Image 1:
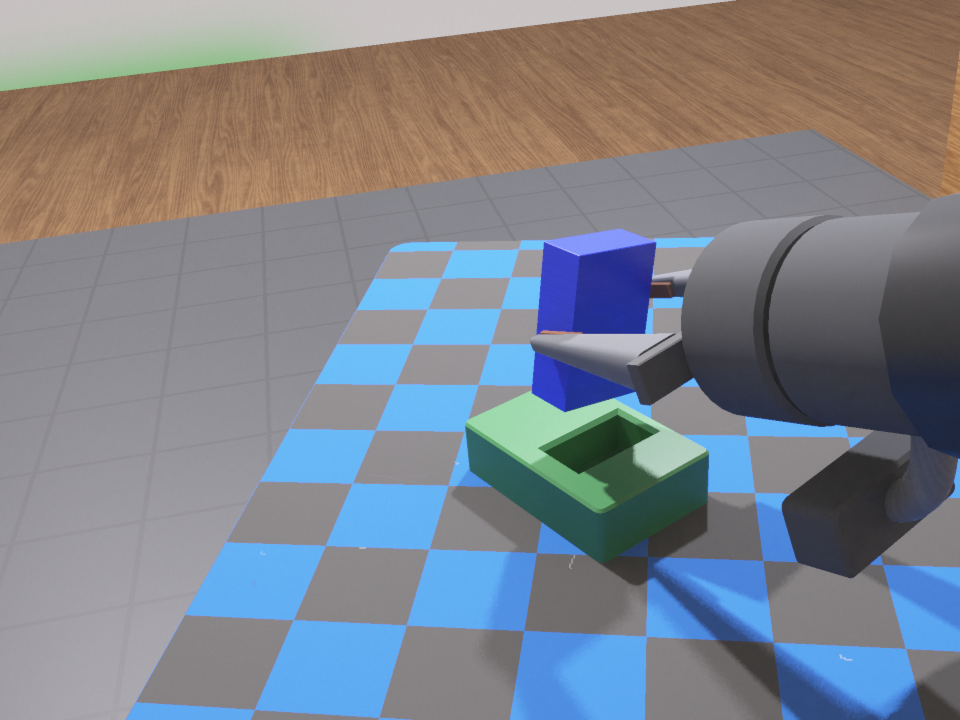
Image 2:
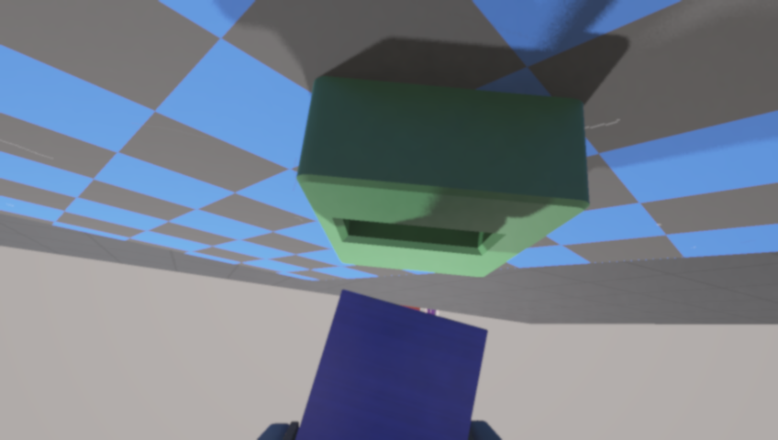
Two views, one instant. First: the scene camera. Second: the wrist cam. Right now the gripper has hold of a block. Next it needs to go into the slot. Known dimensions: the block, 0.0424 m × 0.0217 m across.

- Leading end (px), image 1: (585, 392)
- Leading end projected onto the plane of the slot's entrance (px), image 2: (416, 244)
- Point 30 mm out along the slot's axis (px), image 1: (597, 380)
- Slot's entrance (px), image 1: (599, 439)
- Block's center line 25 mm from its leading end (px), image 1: (590, 339)
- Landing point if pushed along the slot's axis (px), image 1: (586, 434)

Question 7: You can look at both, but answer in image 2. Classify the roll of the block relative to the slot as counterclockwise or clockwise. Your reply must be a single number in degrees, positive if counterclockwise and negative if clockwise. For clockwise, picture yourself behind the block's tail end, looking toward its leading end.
0
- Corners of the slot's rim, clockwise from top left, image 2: (339, 220), (497, 235), (477, 253), (347, 241)
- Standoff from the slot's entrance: 21.4 mm
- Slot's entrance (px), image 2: (415, 238)

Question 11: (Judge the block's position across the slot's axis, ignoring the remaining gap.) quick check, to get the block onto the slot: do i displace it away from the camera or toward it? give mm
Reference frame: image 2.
toward the camera, 6.9 mm
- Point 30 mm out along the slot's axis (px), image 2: (407, 340)
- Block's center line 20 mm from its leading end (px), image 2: (394, 379)
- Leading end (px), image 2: (411, 311)
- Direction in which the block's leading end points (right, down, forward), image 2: [0.27, -0.92, 0.29]

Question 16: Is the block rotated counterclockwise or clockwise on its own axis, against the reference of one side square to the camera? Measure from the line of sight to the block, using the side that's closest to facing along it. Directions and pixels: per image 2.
Clockwise
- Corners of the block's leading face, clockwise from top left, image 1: (531, 393), (604, 374), (638, 391), (564, 412)

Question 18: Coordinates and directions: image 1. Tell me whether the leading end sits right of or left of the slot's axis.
Left

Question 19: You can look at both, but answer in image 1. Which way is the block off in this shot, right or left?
It's off to the left.

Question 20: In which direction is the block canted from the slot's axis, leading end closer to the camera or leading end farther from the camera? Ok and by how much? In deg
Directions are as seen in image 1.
7 degrees closer

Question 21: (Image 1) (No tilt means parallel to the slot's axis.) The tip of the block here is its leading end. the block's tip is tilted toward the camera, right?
yes
